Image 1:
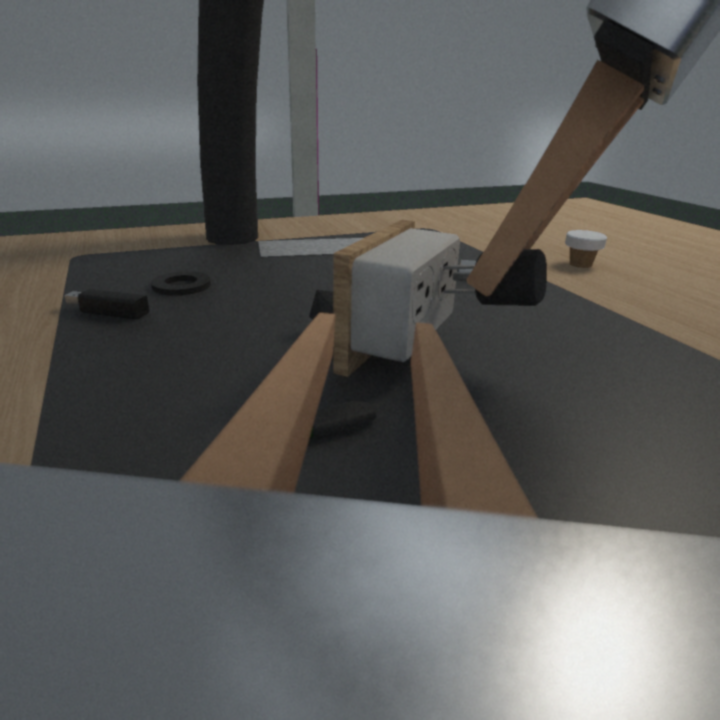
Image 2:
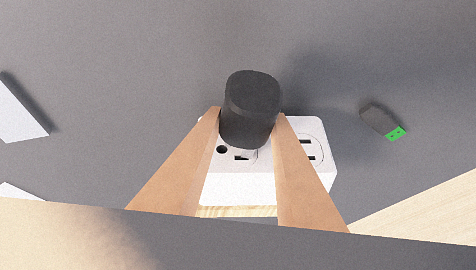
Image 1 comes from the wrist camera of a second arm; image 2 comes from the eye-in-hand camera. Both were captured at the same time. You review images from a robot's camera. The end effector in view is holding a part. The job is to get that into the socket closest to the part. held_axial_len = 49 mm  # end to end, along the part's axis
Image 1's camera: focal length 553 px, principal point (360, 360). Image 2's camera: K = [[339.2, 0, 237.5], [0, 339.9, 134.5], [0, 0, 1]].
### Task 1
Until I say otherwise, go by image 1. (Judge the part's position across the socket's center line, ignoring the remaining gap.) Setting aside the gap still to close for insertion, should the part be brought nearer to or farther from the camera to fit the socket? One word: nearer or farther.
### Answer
farther
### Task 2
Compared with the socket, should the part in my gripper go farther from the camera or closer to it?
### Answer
It should go farther from the camera.
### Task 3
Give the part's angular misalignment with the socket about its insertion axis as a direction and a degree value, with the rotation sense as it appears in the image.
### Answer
clockwise 7.4 deg
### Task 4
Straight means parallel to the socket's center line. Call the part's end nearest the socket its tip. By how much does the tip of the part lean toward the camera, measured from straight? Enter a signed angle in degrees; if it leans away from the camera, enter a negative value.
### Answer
-8.6°
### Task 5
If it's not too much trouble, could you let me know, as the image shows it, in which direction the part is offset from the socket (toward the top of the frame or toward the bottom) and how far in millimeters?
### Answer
Toward the bottom of the frame, 1.6 mm
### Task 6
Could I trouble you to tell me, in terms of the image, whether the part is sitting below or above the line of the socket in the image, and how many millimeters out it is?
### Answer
Below, 1.6 mm
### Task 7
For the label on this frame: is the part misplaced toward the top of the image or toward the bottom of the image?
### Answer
Bottom
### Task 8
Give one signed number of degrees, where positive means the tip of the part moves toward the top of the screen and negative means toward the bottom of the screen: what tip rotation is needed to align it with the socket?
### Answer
8.8
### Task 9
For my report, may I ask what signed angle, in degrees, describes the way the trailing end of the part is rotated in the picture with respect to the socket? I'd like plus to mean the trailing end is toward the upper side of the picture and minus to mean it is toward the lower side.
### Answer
+8.8°
